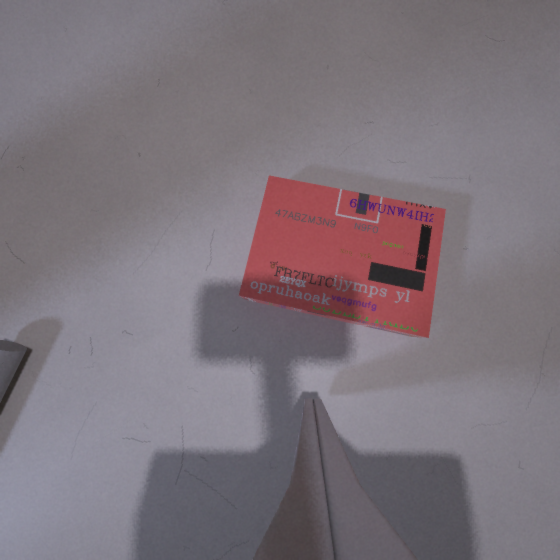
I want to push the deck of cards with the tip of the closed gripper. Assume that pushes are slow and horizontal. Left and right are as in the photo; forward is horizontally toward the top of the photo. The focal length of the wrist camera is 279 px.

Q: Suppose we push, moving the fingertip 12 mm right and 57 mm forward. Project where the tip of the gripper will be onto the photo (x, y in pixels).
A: (336, 277)

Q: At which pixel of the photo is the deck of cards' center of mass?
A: (340, 256)

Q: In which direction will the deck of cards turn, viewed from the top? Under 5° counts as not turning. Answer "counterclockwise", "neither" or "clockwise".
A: neither

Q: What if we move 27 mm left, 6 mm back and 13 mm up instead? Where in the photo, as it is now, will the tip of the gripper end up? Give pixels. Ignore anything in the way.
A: (246, 430)
